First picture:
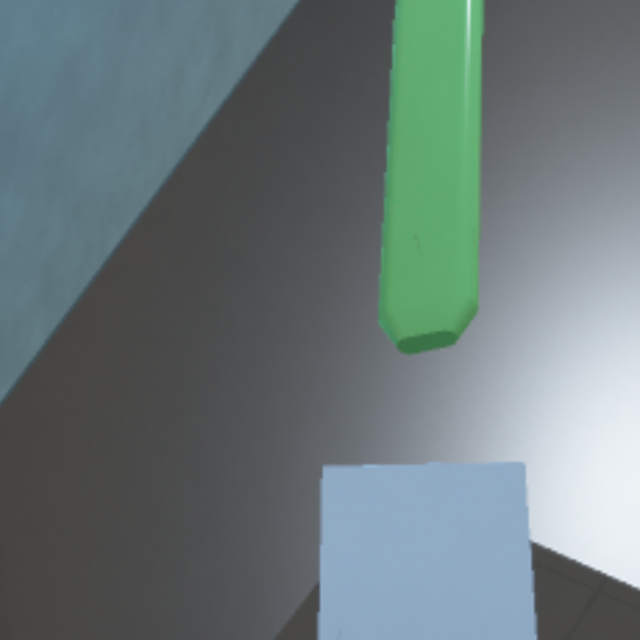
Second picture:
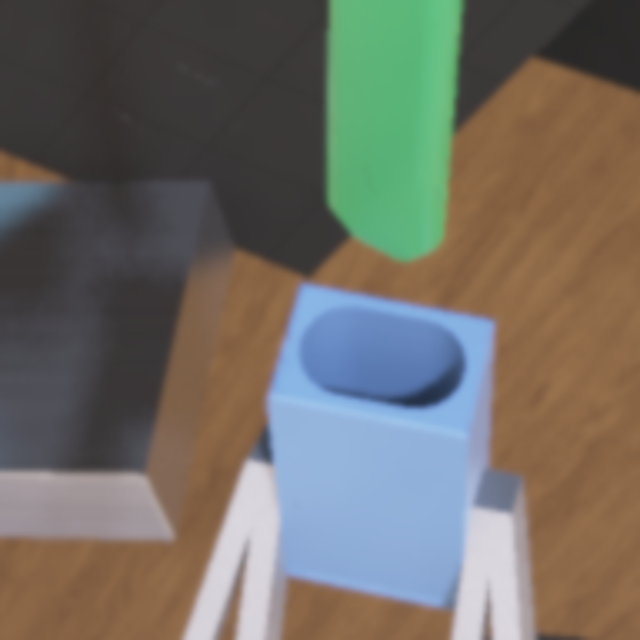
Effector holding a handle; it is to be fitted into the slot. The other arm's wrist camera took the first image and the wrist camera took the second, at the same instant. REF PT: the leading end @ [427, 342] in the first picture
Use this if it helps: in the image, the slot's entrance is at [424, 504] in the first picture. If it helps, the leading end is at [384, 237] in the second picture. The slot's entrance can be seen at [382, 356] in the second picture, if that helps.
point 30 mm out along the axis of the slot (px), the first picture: [419, 292]
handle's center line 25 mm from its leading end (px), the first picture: [432, 178]
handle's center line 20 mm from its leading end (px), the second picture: [389, 114]
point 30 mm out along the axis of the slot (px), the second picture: [378, 177]
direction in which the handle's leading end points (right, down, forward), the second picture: [-0.04, 0.65, 0.76]
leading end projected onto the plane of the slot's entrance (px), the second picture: [387, 364]
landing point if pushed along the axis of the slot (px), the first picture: [430, 500]
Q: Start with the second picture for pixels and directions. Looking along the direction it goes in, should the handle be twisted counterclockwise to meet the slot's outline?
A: Yes.
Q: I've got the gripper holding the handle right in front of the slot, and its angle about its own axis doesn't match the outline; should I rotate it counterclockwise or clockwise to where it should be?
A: Rotate it 17° counterclockwise.
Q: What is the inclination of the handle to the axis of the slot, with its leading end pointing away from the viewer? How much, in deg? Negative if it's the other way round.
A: +3
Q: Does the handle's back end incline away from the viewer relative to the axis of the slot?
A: no
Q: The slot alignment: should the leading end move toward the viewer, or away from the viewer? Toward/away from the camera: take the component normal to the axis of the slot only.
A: away
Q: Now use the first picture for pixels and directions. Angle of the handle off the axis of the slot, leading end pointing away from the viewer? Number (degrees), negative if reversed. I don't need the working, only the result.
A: +2
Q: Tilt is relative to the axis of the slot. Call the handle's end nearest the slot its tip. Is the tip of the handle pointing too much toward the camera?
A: No
